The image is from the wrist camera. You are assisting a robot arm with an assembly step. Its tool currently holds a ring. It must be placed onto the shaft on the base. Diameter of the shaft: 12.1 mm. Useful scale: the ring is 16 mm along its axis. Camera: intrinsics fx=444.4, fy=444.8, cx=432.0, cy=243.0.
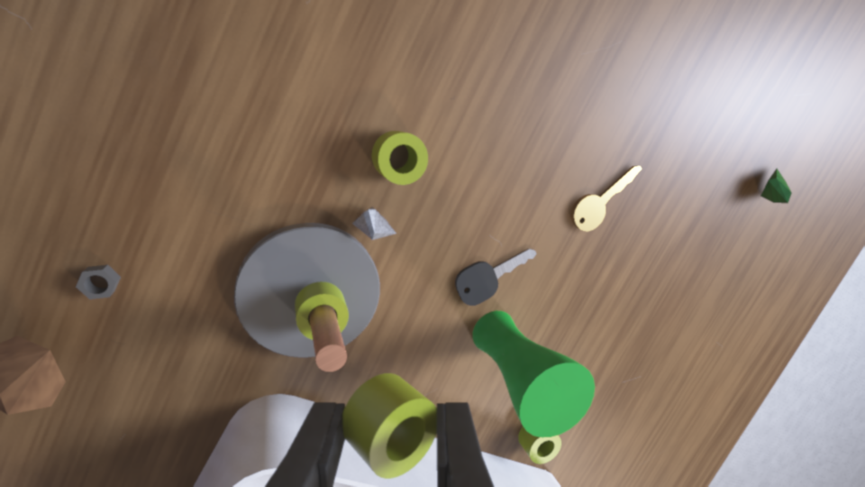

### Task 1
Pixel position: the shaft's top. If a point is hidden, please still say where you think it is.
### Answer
(331, 358)
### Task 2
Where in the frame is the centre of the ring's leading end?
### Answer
(375, 409)
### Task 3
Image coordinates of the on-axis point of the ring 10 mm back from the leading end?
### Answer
(394, 427)
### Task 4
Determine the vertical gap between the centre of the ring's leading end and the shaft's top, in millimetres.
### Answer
44.5
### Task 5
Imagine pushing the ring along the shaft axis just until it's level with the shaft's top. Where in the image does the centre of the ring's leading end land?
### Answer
(353, 338)
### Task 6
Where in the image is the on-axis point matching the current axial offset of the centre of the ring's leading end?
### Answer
(347, 434)
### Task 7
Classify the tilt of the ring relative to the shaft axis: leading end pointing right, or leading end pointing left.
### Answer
left
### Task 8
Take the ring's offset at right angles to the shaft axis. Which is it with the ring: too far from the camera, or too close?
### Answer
Too close to the camera, 5.6 mm.
